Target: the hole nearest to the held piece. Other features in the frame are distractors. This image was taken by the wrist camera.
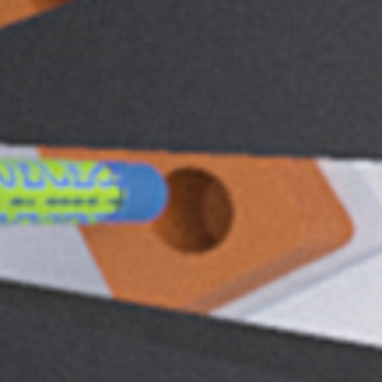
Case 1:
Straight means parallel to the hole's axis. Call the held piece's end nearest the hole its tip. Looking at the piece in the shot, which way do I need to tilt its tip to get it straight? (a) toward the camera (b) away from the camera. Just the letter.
b
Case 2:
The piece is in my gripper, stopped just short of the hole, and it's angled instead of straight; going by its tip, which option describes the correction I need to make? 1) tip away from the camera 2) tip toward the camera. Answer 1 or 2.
1
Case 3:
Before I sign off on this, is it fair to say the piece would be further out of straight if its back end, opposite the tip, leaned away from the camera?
Yes
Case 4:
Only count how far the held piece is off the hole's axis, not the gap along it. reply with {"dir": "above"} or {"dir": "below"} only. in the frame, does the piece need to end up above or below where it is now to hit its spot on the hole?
{"dir": "below"}
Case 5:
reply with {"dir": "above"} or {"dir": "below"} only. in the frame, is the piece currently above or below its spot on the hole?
{"dir": "above"}
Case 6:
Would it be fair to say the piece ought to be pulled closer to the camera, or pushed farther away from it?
pulled
